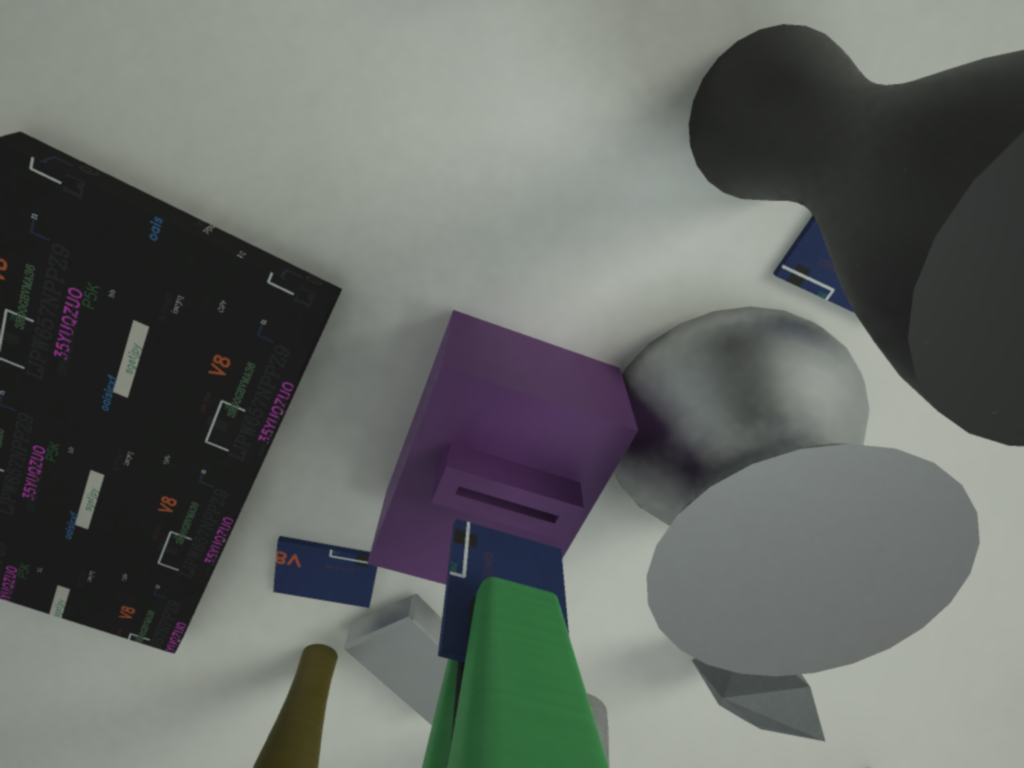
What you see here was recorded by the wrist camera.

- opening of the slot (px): (507, 505)
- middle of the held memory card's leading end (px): (507, 536)
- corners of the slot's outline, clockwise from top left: (458, 486), (559, 516), (555, 523), (455, 494)
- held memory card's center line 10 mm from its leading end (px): (507, 572)
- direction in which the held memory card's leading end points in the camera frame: [0.00, -0.50, 0.86]
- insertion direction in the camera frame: [0.00, -0.51, 0.86]
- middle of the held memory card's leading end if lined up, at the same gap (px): (507, 536)
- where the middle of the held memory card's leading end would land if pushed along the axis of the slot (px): (508, 505)
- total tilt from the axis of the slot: 0 degrees
